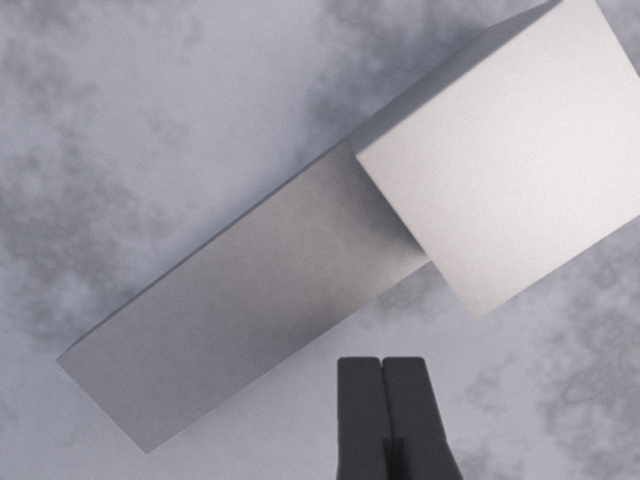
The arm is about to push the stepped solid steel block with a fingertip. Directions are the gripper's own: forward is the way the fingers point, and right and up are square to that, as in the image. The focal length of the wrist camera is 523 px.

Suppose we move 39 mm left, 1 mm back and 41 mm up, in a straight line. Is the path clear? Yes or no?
Yes

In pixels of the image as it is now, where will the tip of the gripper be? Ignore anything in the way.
(168, 197)
